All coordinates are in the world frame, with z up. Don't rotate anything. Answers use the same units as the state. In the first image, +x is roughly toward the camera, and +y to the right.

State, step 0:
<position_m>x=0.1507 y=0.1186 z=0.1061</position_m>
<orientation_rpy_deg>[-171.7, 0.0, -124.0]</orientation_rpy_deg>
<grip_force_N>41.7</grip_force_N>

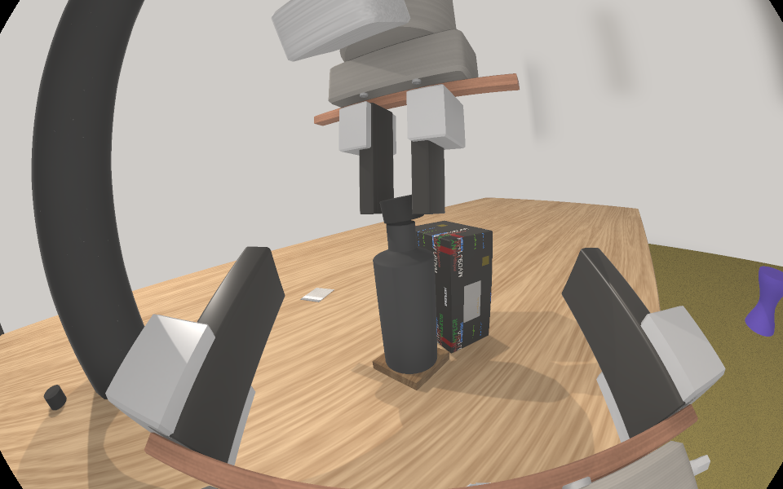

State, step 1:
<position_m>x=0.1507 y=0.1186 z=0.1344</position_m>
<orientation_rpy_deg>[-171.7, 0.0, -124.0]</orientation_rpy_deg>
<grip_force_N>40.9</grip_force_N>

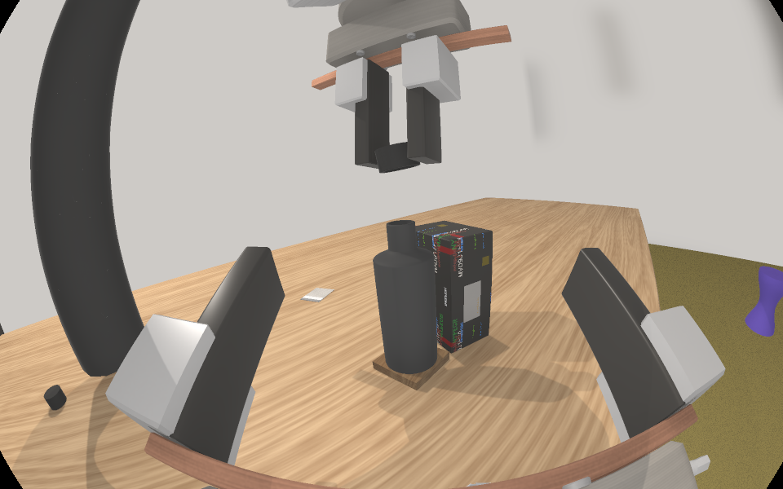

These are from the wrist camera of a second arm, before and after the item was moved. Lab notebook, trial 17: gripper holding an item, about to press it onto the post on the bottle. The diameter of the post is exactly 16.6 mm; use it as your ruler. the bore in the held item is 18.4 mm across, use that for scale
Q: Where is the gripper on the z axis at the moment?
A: 0.1344 m
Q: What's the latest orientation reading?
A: [-171.7, 0.0, -124.0]
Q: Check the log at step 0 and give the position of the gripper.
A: x=0.1507 y=0.1186 z=0.1061
